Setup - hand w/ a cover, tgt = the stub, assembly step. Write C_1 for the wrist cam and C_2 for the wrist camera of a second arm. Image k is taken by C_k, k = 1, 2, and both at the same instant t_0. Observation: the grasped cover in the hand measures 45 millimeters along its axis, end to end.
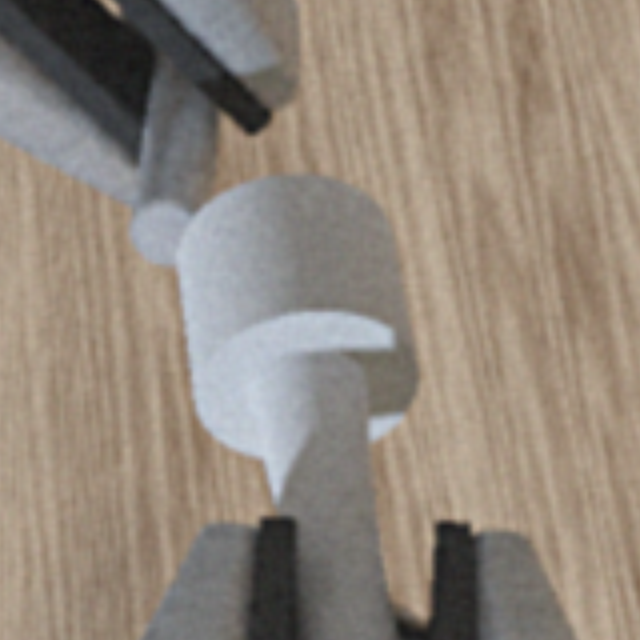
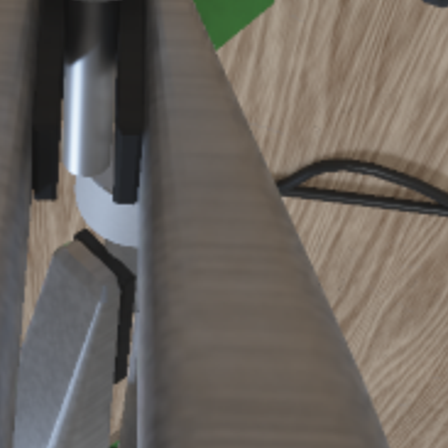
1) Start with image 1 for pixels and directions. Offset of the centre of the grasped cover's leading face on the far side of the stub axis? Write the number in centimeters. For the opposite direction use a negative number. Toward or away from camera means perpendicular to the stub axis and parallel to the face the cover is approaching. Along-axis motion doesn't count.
-0.1
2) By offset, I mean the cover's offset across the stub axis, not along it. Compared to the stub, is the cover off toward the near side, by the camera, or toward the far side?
Toward the near side, 1 mm.
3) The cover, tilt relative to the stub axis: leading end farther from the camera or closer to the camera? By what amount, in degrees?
12° closer
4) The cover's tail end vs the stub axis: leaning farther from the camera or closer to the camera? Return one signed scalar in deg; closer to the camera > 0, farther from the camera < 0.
-12
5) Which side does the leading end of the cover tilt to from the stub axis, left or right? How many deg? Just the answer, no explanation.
10° left
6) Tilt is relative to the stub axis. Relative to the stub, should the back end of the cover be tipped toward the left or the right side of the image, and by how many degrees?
Toward the left side, 10 degrees
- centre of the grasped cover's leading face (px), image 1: (286, 251)
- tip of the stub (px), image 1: (168, 236)
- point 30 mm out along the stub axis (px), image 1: (130, 517)
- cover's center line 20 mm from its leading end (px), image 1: (322, 482)
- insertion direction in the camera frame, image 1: [0.01, -0.75, 0.66]
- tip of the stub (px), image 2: (86, 161)
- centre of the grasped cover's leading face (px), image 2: (143, 143)
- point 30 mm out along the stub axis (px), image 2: (80, 323)
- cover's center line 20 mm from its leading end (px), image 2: (130, 217)
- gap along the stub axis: 0.2 cm
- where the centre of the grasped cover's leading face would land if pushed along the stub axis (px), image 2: (144, 130)
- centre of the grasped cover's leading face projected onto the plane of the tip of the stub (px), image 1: (287, 234)
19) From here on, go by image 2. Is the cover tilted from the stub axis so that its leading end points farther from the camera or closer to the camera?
closer
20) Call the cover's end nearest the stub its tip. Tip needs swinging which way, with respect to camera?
Away from the camera.
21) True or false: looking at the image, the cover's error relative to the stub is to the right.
True
